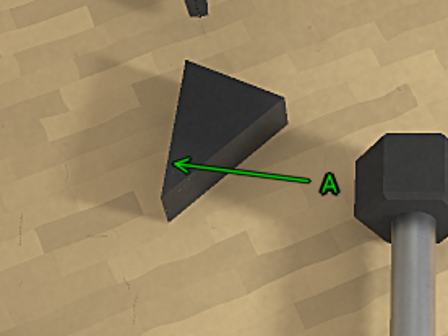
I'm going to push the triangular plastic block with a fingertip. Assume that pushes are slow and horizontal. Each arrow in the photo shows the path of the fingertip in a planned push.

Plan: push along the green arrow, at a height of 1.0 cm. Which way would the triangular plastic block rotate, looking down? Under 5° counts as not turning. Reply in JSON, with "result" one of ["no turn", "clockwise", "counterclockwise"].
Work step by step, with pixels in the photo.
The push goes from (308, 181) to (175, 163).
In the photo, it goes mostly left.
The center of mass is at (213, 130). Projected to the push's height, it's at (214, 134).
The push's line passes below the center of mass.
Pushing left, below the center of mass, turns it clockwise.
Answer: {"result": "clockwise"}
